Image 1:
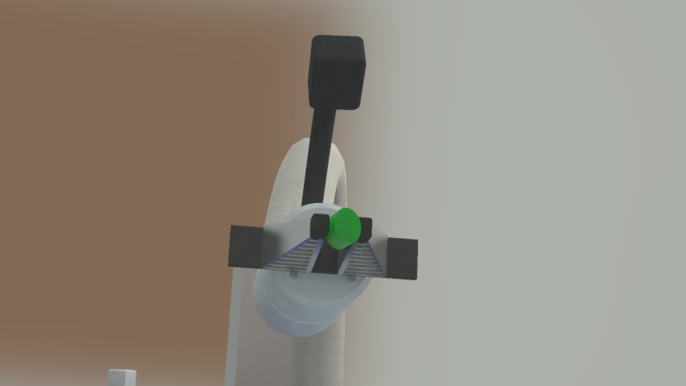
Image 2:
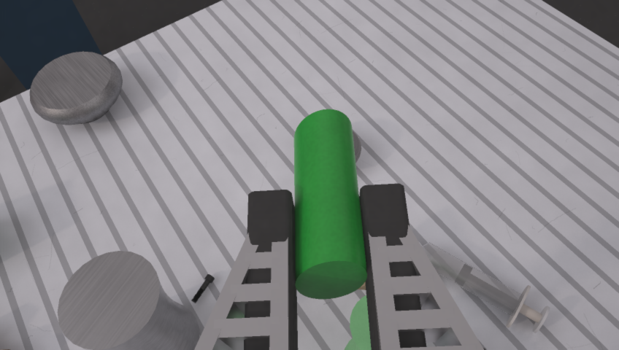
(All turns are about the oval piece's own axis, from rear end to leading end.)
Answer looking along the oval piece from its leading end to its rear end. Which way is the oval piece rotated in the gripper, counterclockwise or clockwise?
counterclockwise
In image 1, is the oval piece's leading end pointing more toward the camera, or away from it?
toward
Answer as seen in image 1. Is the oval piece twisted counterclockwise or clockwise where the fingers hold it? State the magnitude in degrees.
counterclockwise, 17.0°
